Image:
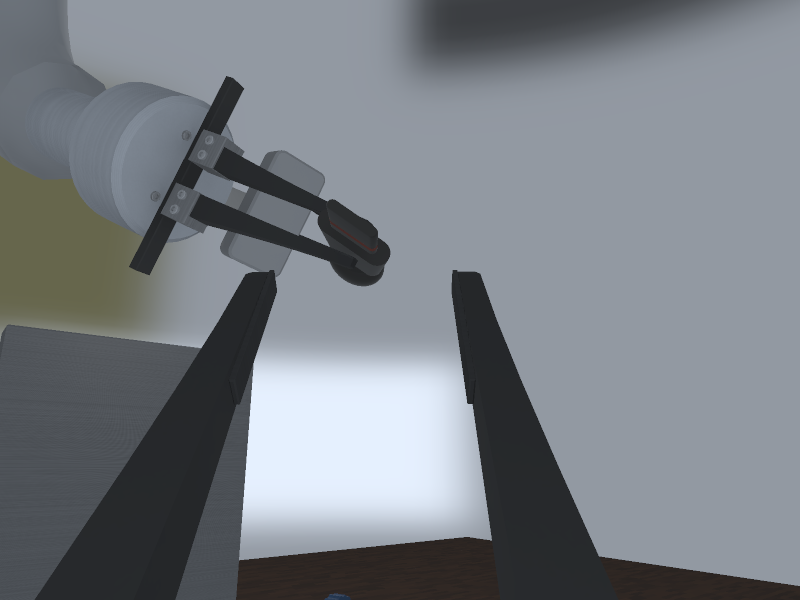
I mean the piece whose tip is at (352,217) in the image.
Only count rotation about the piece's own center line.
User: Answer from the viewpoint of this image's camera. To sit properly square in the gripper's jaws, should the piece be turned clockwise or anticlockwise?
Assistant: Anticlockwise
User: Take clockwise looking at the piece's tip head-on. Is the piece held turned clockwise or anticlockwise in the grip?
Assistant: Clockwise
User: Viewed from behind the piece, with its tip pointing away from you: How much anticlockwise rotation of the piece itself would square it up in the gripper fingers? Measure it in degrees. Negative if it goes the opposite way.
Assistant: -10
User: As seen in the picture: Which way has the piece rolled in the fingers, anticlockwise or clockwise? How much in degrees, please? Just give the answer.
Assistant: 10° clockwise
